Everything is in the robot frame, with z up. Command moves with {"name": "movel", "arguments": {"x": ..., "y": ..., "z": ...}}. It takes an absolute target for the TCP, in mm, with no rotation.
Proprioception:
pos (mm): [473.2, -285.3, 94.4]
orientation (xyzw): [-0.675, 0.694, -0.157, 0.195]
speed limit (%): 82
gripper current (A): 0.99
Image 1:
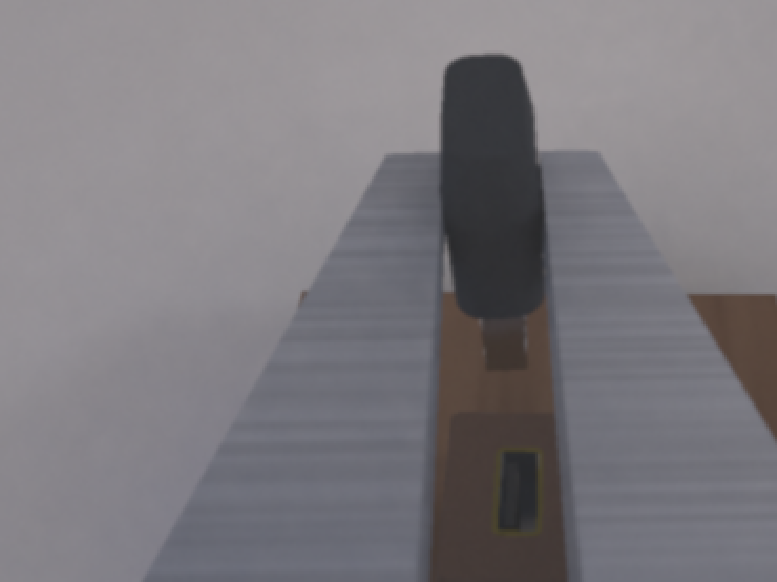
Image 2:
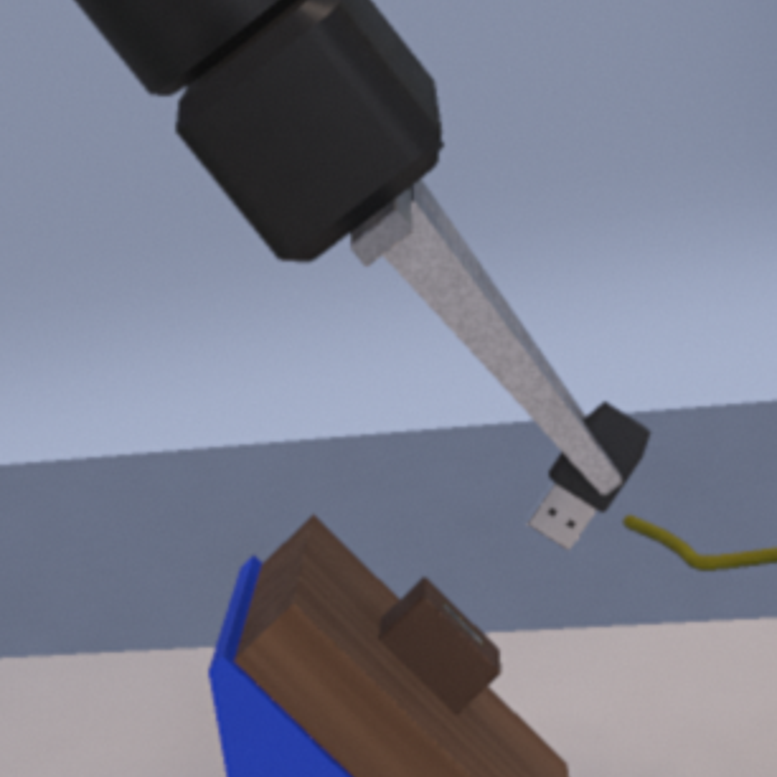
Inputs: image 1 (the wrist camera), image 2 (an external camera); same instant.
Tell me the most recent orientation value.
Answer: [-0.675, 0.694, -0.157, 0.195]
